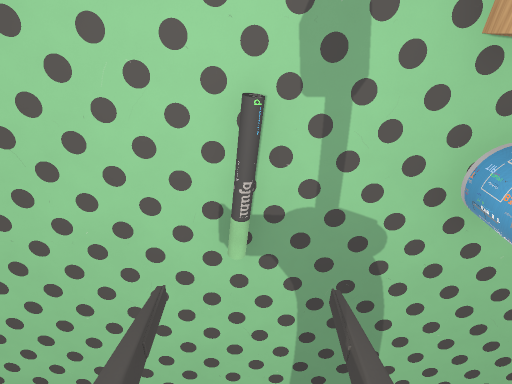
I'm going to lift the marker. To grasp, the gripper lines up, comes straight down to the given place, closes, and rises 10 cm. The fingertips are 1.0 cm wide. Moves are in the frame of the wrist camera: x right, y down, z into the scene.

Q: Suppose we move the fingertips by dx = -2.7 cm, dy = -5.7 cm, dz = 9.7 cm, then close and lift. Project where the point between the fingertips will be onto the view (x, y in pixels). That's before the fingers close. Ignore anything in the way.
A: (218, 182)

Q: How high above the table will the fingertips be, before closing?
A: 0.6 cm

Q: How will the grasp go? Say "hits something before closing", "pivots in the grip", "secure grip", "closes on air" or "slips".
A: secure grip

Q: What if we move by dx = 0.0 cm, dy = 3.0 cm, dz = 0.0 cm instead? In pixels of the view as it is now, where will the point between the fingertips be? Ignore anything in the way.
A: (248, 355)

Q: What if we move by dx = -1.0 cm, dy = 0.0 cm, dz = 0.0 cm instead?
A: (227, 293)
